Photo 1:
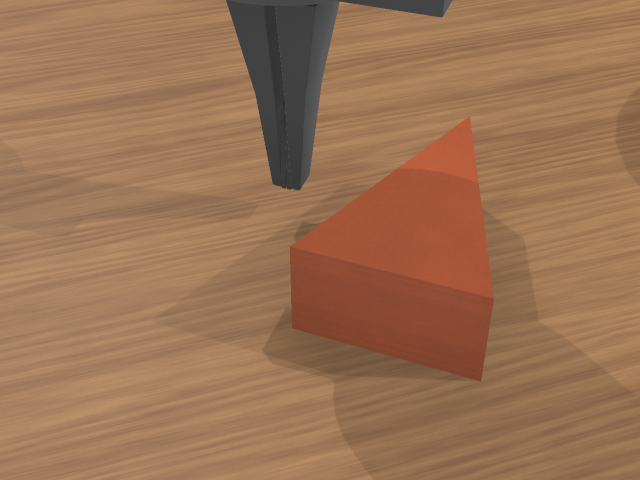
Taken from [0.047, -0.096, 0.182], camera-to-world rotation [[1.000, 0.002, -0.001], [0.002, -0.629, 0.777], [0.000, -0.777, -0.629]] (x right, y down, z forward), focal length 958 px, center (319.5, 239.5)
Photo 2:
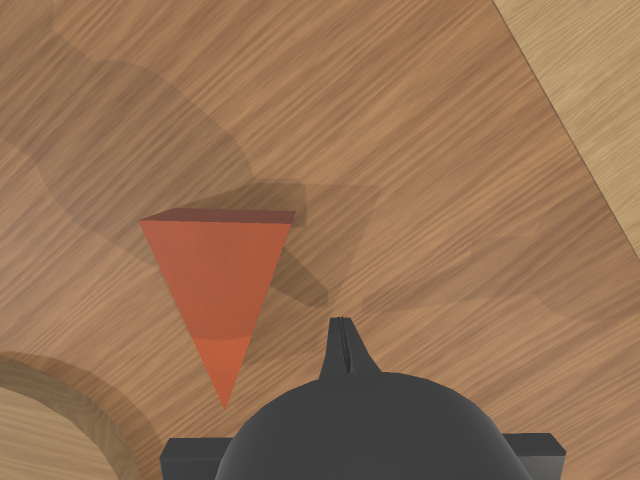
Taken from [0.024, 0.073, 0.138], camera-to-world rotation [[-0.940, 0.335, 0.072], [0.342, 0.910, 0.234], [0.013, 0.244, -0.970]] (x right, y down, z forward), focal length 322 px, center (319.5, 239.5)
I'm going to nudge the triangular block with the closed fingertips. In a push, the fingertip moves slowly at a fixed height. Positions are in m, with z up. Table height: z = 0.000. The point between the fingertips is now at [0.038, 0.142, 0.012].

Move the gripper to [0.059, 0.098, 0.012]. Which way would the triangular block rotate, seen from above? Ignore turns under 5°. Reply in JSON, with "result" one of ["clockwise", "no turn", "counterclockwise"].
{"result": "counterclockwise"}

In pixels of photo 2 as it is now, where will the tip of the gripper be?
[255, 250]

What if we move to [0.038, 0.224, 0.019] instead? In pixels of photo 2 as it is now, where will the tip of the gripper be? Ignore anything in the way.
[397, 478]
